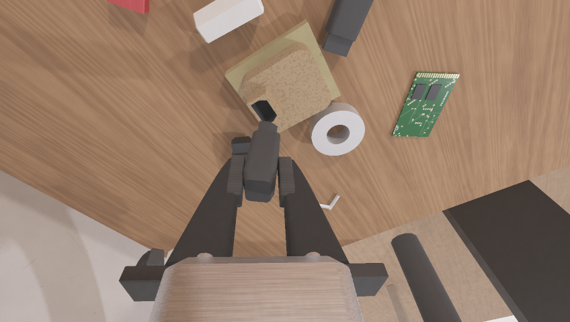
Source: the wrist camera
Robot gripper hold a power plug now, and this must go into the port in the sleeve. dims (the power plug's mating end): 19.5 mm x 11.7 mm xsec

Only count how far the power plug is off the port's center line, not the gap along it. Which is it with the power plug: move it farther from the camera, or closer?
Move it closer to the camera, 4.2 mm.

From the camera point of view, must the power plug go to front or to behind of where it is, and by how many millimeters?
To front, 4.2 mm

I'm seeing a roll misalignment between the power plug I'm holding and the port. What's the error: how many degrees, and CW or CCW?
33.9° CW

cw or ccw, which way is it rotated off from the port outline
cw

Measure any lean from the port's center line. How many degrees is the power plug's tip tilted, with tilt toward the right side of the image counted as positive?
6.8°

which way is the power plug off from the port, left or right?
right

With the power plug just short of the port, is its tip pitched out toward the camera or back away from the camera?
Out toward the camera

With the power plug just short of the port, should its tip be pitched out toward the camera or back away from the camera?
Back away from the camera
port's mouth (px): [265, 111]
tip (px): [268, 133]
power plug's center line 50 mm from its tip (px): [258, 189]
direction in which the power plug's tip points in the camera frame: [0.07, -0.70, 0.71]
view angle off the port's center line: 27.9°
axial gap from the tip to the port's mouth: 22.5 mm
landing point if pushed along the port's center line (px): [268, 117]
